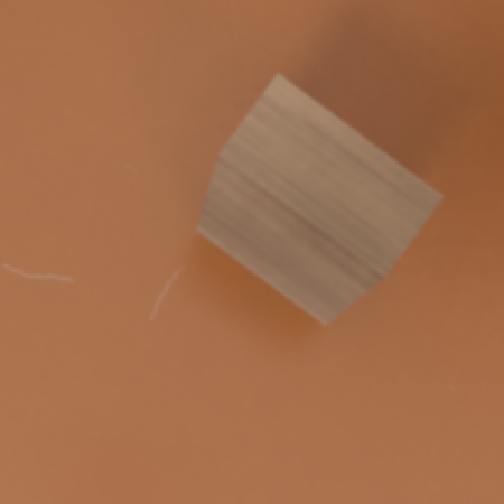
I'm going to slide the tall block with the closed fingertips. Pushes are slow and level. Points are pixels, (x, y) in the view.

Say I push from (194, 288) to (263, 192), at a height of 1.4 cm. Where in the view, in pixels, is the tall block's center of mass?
(304, 215)

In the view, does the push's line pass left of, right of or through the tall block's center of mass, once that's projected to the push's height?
Left of it

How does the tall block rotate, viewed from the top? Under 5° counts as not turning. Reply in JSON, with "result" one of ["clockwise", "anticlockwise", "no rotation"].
{"result": "clockwise"}
